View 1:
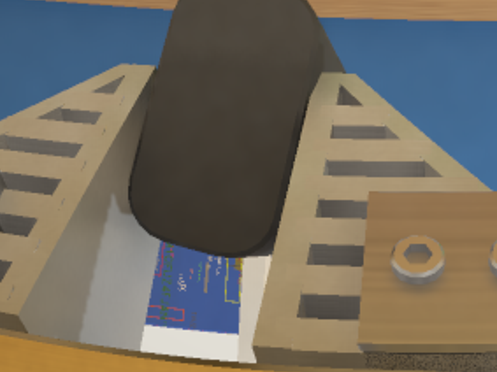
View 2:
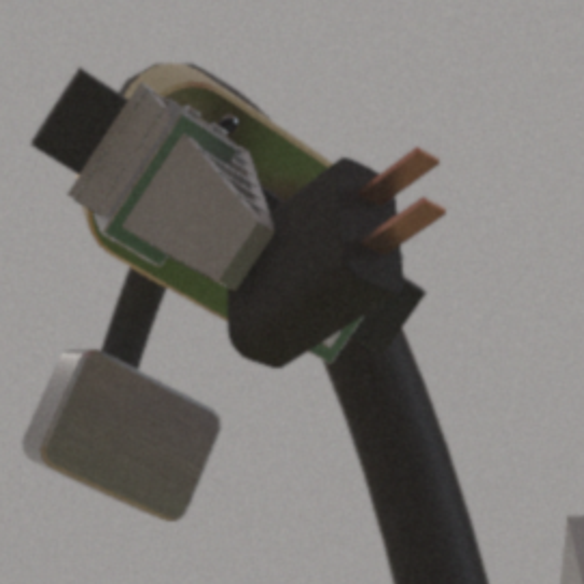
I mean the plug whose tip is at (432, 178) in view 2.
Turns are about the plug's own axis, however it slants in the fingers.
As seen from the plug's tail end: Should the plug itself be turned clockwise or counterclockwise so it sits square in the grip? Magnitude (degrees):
Counterclockwise, 10°

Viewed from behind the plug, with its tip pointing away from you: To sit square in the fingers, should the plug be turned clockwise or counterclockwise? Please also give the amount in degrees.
Counterclockwise, 10°

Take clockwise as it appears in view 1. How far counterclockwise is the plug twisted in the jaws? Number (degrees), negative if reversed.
-10

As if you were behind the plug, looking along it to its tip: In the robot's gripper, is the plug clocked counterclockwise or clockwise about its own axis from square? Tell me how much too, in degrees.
Clockwise, 10°
